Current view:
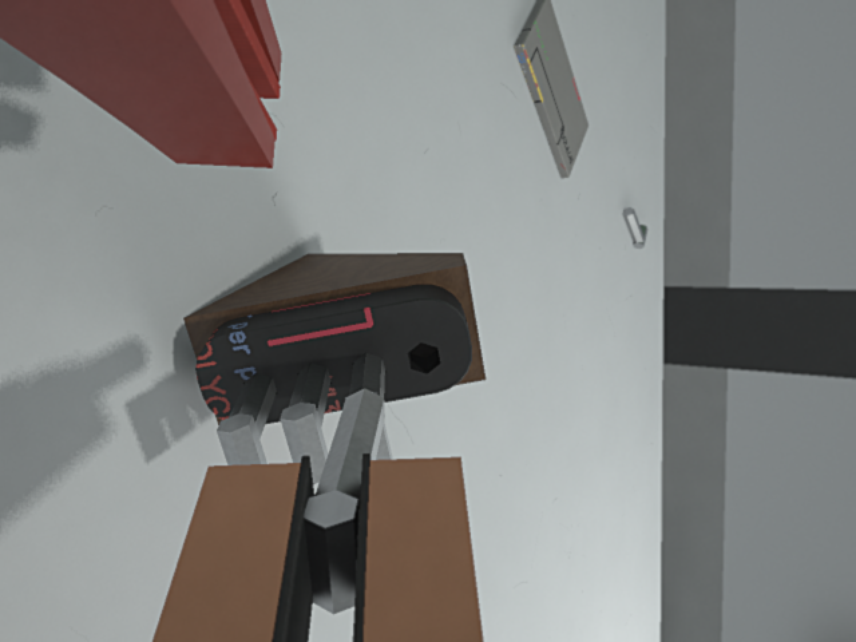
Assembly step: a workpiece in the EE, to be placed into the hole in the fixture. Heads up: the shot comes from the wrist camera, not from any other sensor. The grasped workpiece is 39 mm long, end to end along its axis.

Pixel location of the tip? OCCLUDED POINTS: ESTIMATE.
(366, 405)
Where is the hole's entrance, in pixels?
(424, 358)
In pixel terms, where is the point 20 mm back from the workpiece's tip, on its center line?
(349, 469)
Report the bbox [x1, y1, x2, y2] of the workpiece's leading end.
[349, 390, 382, 420]
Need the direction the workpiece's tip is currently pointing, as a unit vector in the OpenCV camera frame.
[0.06, -0.41, 0.91]
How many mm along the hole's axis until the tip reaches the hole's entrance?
42 mm
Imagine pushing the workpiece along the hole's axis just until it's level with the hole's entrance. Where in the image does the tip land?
(373, 325)
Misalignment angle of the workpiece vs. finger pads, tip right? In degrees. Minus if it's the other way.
5.9
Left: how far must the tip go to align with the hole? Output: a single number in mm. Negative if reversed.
-13
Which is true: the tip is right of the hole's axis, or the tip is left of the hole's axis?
Left
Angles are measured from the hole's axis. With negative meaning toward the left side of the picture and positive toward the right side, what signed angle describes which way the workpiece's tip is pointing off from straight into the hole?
+5.8°
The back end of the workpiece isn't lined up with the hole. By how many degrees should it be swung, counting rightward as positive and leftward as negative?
+5.8°
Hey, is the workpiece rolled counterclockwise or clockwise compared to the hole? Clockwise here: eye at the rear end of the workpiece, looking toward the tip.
Clockwise
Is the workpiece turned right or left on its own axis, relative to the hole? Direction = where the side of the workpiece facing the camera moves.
Right
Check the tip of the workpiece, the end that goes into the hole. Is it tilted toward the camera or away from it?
Toward the camera
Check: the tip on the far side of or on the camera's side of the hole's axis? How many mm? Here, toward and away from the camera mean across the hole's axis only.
9 mm to the camera's side
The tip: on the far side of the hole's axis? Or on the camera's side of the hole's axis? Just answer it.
Camera's side
